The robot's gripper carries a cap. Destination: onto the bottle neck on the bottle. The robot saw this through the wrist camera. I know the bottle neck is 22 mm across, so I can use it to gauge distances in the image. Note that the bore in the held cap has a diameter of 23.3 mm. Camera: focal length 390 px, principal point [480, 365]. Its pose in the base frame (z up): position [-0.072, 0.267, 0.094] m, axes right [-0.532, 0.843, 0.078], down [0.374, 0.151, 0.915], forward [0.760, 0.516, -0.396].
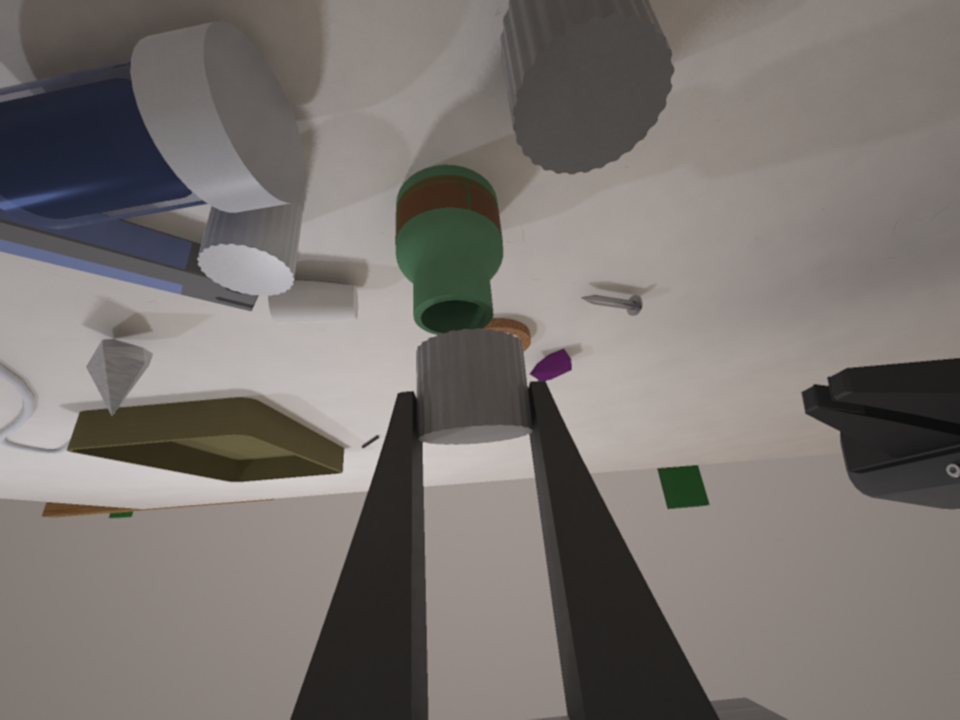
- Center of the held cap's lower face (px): [469, 350]
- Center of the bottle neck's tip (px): [453, 318]
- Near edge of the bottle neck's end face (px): [451, 296]
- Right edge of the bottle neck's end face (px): [492, 315]
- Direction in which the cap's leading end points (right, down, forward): [-0.07, -0.94, 0.32]
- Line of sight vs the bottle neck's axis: 60°
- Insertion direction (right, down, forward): [-0.08, -0.91, 0.40]
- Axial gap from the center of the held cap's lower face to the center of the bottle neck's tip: 8.5 mm
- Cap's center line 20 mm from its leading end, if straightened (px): [475, 422]
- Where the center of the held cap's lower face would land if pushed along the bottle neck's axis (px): [467, 323]
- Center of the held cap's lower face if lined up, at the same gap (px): [455, 346]

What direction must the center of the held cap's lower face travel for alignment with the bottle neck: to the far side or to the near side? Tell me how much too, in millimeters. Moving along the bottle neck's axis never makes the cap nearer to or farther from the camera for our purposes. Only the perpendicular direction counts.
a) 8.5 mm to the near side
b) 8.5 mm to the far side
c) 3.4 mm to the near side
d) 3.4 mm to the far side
c

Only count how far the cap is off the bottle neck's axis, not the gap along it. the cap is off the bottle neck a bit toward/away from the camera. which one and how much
away, 3.4 mm

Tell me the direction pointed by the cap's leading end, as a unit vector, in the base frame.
[-0.07, -0.04, -1.00]

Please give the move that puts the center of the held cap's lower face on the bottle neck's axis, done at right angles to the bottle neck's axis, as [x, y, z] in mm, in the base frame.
[-0.9, -4.9, 0.0]

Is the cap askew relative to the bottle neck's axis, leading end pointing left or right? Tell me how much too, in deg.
0°

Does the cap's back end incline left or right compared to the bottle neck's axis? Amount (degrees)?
0°

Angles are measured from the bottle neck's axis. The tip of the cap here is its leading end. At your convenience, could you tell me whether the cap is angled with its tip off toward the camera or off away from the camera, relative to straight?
Toward

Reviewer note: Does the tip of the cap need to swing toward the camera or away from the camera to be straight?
The tip needs to swing 4° away from the camera.

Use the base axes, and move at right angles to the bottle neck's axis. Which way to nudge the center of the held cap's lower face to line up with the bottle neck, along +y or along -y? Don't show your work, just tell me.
-y

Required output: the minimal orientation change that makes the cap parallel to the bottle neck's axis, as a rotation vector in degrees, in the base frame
[2, -4, 0]
